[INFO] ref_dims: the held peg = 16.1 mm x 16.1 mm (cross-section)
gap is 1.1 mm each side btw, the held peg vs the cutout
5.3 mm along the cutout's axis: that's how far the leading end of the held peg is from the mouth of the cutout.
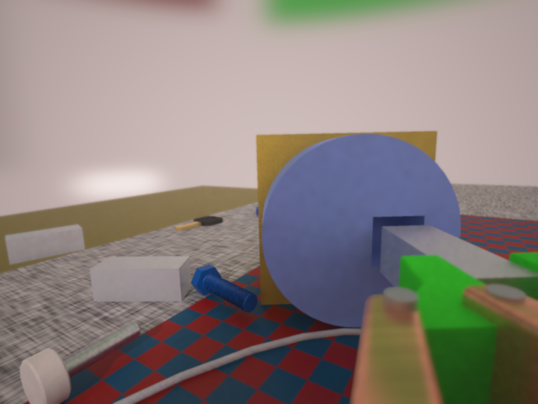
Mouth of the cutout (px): (397, 241)
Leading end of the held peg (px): (404, 248)
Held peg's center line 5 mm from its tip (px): (411, 253)
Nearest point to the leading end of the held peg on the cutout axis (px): (404, 246)
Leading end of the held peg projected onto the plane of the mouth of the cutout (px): (397, 243)
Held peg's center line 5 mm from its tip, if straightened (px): (411, 253)

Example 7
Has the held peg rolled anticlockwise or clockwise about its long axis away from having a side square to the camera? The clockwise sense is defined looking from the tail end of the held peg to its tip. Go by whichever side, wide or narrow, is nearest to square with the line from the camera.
Anticlockwise

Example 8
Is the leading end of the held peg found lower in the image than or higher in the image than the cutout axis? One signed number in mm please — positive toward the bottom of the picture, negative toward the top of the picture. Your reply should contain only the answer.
+1.0

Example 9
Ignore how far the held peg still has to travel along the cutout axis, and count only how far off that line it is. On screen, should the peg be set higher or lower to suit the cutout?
higher

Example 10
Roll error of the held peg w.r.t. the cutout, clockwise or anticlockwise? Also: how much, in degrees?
0.0°
